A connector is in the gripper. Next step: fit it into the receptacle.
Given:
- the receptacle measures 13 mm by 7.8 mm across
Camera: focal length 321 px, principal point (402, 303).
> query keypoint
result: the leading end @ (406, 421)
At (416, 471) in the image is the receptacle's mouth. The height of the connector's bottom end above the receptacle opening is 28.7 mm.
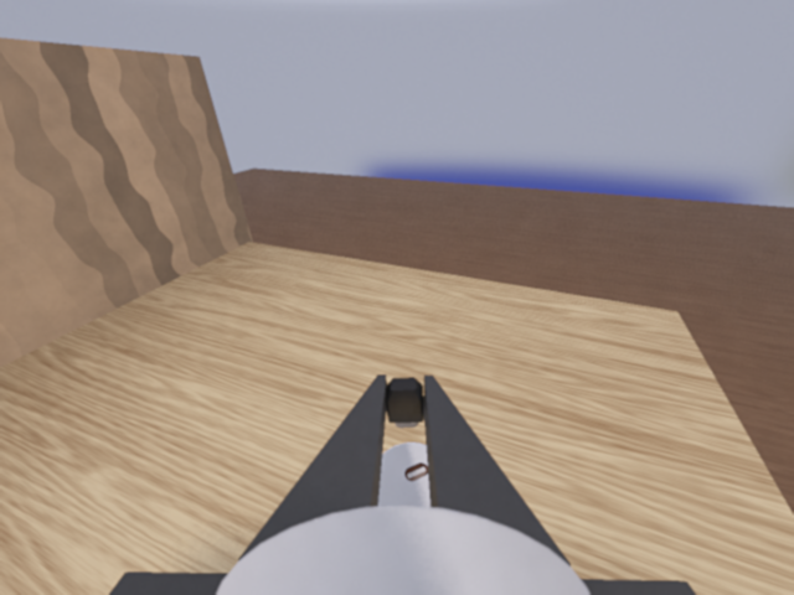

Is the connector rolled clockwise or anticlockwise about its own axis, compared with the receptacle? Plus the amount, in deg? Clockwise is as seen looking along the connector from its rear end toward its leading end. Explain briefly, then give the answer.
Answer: Across its leading end, its midline runs from (394, 422) to (419, 421)
Matched to the receptacle, that would run from (395, 426) to (417, 417)
So it's rolled about 25° clockwise
So: 25 degrees clockwise
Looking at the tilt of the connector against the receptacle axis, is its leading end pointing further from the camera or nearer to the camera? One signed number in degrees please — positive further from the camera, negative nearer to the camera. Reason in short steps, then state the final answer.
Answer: If it were straight, the connector would be seen about 36° from end-on
It's seen about 35° from end-on
Its rear end leans 36 - 35 = 1° nearer to the camera, so its leading end points further from the camera
So: +1
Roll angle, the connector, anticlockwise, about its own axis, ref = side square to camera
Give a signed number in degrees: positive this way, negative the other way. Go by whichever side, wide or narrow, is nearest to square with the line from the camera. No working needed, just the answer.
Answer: -4
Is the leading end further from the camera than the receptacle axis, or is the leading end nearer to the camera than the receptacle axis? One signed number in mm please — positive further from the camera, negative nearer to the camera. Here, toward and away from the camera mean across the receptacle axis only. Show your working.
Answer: Leading end at (406, 421), receptacle at (416, 471)
Gap along the axis ≈ 28.7 mm
Pushed straight in, it lands at (407, 454)
Its miss has a component of 16.7 px further from the camera
Scale that way ≈ 1.8 px/mm
Offset = 16.7 / 1.8 = 9.3 mm
So: +9.3
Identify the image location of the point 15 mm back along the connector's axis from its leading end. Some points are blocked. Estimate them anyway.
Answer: (405, 402)
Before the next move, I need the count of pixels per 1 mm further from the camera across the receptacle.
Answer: 1.9
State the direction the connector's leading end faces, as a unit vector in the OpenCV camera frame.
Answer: [0.06, 0.82, 0.57]
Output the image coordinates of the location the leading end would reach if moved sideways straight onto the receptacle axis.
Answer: (417, 438)
